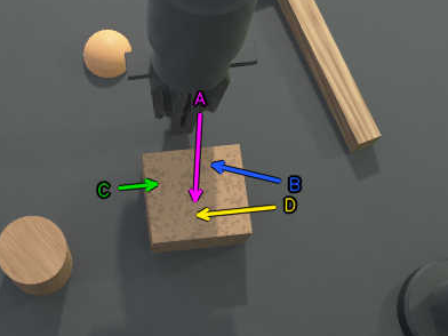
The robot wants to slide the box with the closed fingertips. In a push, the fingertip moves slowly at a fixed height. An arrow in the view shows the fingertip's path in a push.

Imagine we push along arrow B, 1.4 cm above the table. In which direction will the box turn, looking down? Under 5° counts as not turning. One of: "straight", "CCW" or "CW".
CCW
